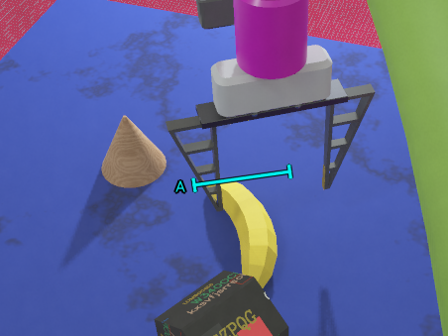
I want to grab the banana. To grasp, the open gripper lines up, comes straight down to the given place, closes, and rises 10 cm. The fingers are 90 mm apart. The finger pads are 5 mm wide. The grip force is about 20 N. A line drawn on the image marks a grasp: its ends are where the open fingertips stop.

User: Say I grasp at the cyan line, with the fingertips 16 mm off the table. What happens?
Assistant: It slips out as the fingers close.
